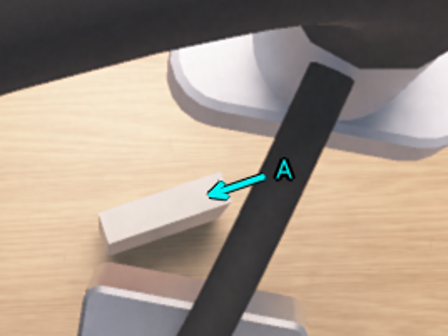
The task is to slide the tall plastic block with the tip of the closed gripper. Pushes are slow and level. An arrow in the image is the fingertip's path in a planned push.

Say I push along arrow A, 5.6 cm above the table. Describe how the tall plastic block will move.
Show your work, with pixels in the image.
The push goes from (262, 177) to (211, 194).
In the image, it goes mostly left.
The center of mass is at (161, 216). Projected to the push's height, it's at (163, 210).
The push's line passes through the center of mass.
Pushing left, through the center of mass, slides it with almost no turn.
Answer: It slides along with almost no turn.
